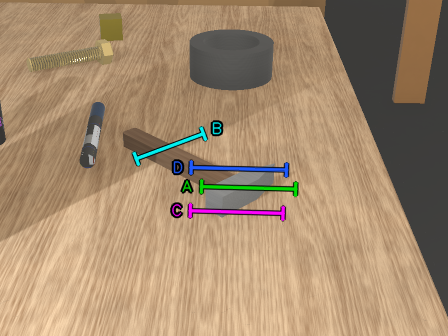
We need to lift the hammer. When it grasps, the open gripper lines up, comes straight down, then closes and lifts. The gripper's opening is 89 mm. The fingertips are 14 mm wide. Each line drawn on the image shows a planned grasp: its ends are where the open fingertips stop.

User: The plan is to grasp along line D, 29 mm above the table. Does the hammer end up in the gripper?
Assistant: No.
